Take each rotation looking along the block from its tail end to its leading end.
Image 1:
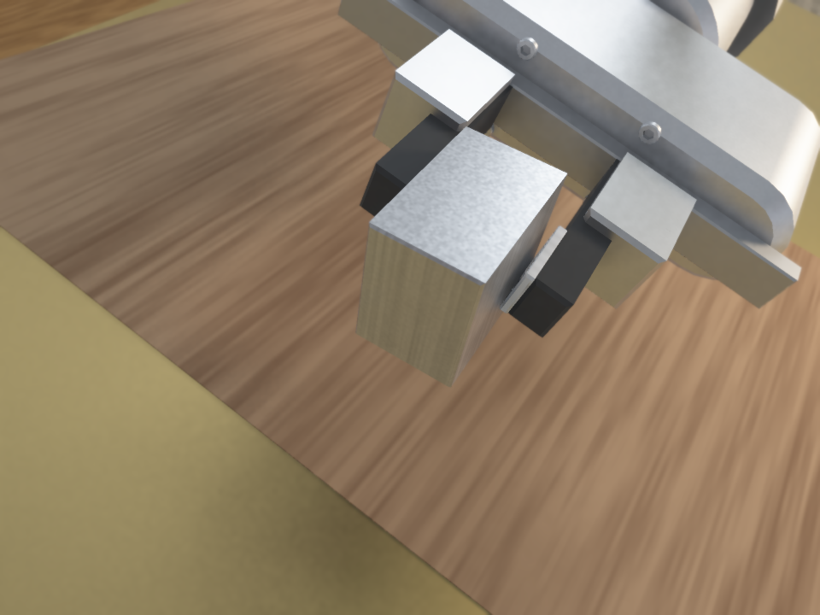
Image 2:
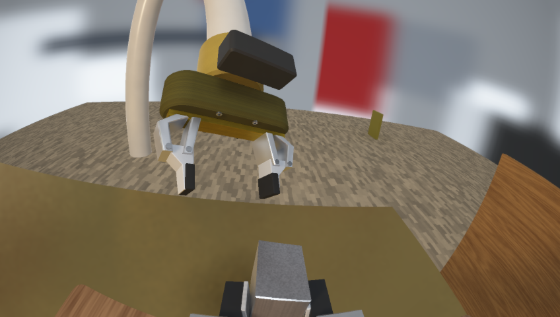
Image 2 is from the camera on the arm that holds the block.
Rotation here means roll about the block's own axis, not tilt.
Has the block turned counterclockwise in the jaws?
No

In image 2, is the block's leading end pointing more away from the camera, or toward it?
Away

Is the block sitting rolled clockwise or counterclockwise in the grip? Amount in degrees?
Clockwise, 12 degrees
